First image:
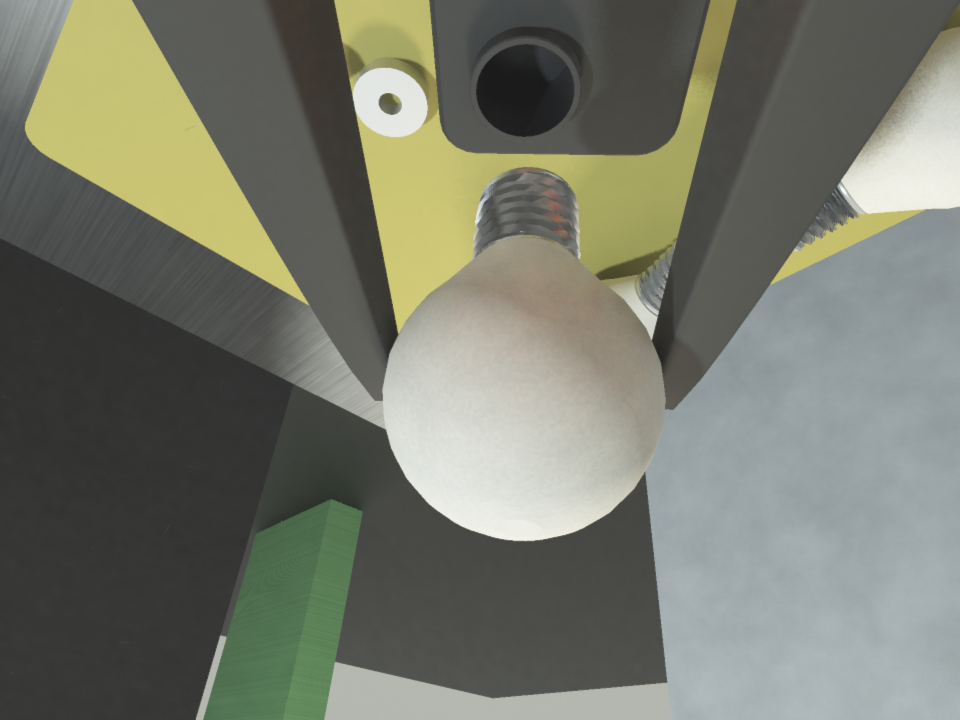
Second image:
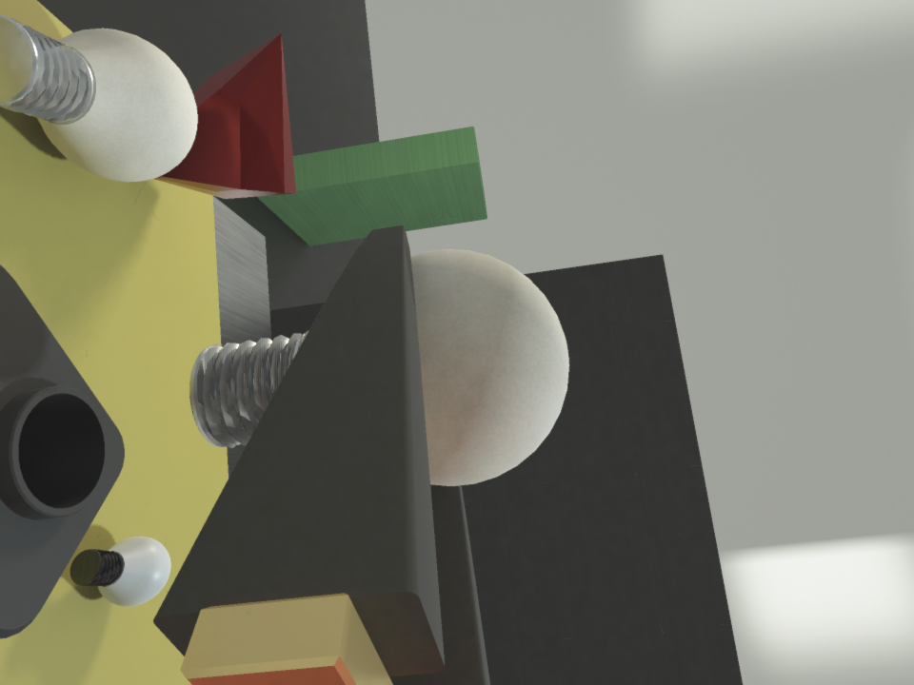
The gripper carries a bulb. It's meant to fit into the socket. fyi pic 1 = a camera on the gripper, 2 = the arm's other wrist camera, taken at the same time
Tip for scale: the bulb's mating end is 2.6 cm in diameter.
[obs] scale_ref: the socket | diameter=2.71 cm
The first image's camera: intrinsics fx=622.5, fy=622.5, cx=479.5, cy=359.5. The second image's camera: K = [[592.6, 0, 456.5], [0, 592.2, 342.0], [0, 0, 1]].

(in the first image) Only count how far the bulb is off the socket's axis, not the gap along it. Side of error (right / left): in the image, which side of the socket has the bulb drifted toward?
Right
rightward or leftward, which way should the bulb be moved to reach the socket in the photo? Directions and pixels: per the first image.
leftward
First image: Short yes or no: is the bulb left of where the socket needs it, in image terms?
No
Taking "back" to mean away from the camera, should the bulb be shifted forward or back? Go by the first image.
forward
